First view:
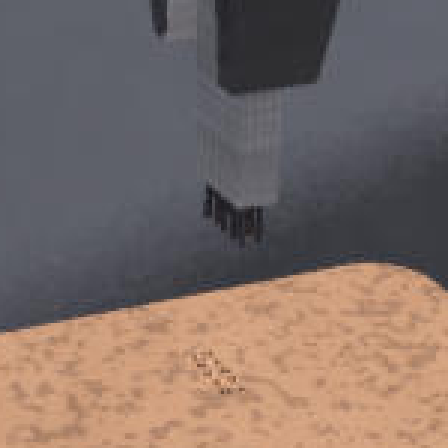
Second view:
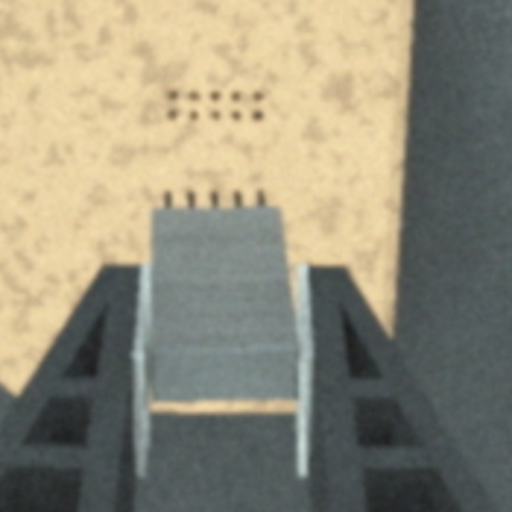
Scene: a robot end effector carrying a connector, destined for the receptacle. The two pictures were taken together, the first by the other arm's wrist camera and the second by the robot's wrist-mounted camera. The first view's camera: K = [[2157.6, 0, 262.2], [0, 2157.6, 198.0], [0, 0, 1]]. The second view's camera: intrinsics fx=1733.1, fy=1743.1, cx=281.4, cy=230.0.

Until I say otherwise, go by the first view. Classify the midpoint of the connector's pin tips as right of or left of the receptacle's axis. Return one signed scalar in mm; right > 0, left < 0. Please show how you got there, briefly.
Tip at (233, 229), receptacle at (216, 372)
Gap along the axis ≈ 22.7 mm
Pushed straight in, it lands at (224, 370)
Its miss has a component of 7.6 px right
Scale that way ≈ 7.02 px/mm
Offset = 7.6 / 7.02 = 1.1 mm
So: +1.1
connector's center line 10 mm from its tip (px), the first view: (235, 162)
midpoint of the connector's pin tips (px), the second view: (214, 203)
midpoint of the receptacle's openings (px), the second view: (215, 106)
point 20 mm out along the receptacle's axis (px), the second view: (213, 182)
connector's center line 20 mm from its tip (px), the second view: (220, 298)
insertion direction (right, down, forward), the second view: [-0.03, -0.48, 0.88]
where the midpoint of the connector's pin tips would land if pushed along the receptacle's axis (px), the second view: (215, 115)
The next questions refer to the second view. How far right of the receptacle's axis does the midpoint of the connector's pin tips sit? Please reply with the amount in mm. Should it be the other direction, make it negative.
+0.1
